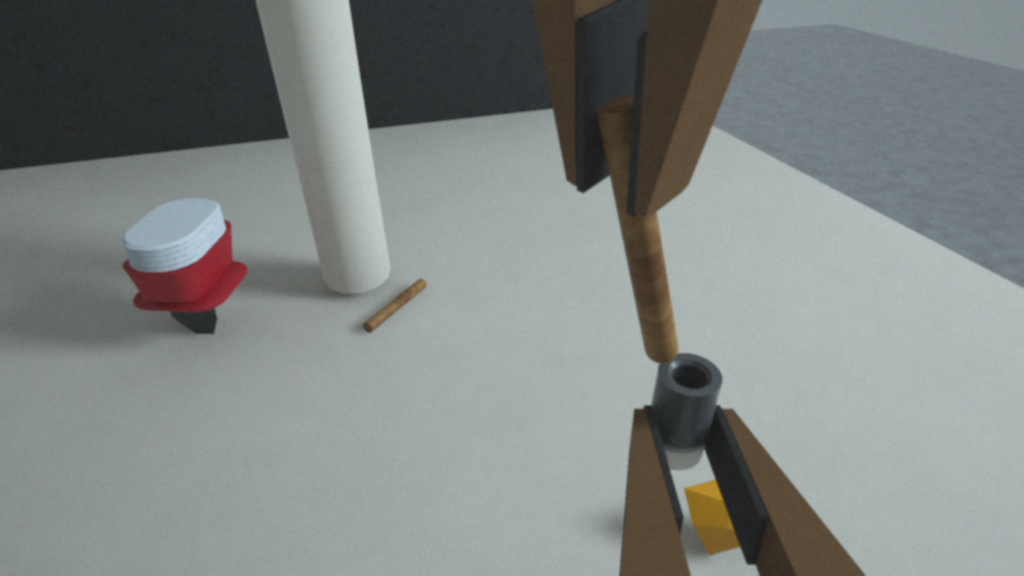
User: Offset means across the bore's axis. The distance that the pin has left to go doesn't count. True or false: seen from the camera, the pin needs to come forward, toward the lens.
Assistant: True
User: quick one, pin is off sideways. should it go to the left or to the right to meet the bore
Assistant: to the right
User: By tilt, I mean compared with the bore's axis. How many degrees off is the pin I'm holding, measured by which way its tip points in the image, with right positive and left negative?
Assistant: 15°
